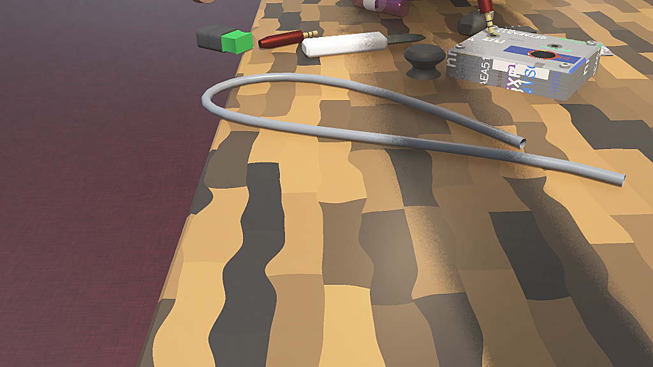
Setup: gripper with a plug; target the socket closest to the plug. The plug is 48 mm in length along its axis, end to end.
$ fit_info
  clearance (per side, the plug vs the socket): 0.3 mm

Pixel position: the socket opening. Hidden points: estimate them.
[493, 35]

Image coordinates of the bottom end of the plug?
[491, 33]

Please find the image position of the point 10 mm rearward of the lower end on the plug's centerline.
[488, 18]

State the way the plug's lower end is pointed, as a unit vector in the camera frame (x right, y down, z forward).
[0.26, 0.95, 0.16]

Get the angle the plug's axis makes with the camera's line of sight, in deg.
90

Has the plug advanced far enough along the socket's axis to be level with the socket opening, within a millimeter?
Yes

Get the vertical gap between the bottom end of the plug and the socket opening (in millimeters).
0.7

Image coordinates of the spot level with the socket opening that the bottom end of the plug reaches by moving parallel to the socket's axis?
[491, 34]

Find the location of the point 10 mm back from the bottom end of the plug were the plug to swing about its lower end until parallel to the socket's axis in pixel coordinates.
[493, 18]

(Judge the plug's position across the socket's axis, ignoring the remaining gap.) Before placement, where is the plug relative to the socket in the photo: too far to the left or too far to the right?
It's too far to the left.

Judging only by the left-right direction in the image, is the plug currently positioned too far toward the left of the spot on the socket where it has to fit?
Yes

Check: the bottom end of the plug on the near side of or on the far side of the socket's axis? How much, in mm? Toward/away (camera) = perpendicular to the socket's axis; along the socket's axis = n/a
Unclear from this view: somewhere between 6.0 mm to the near side and 4.0 mm to the far side. I'd look again from closer, or from another side.

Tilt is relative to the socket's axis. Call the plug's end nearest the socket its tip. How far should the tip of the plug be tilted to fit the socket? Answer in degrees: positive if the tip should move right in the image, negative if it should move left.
-19°

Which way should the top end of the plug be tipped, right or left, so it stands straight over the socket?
It should be tipped right.

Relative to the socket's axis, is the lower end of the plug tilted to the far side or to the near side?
Near side

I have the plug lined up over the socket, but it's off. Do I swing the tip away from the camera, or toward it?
Away from the camera.

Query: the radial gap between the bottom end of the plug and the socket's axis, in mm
2.4
